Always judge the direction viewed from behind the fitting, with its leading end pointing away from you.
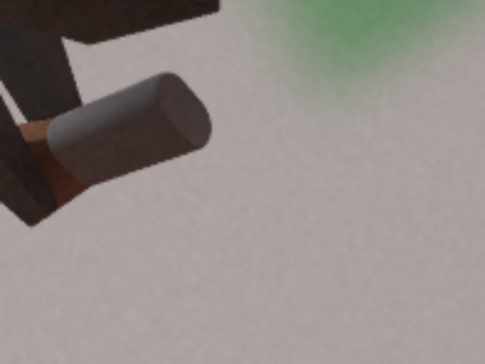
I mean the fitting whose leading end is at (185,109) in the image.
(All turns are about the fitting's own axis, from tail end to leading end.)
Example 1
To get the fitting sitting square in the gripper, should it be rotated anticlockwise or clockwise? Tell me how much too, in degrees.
anticlockwise, 22°

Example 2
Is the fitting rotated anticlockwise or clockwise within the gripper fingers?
clockwise
